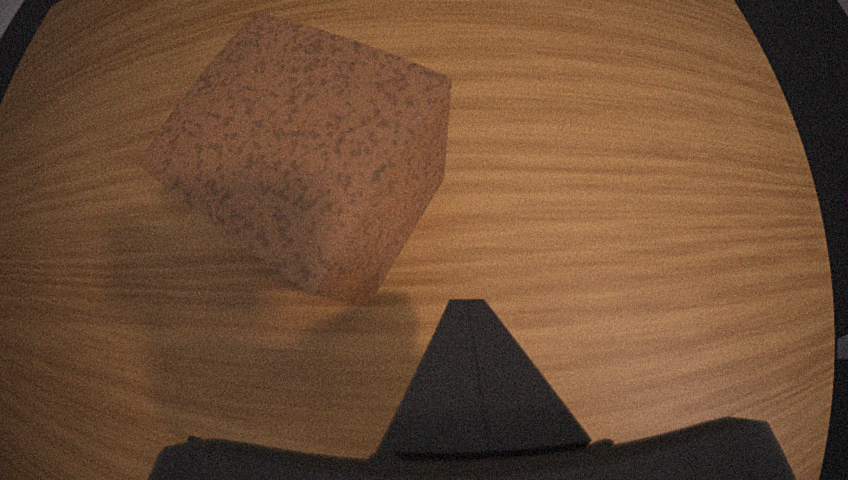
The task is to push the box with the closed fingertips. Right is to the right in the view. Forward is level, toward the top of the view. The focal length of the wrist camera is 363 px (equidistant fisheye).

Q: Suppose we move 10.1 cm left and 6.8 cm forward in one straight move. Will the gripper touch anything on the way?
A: Yes
